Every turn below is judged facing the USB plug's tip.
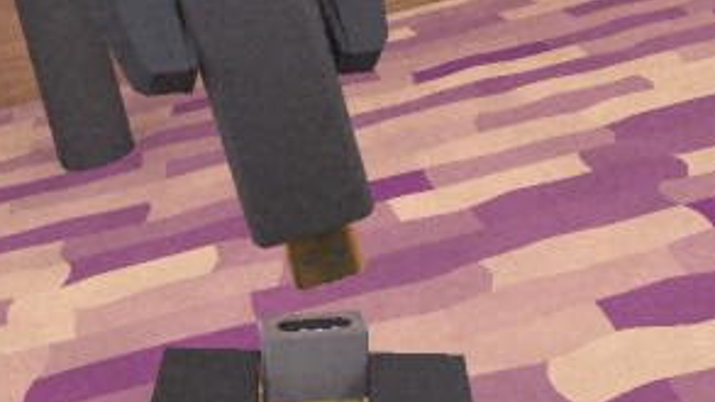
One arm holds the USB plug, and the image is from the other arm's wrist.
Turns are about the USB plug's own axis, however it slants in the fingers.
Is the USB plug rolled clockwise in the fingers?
No
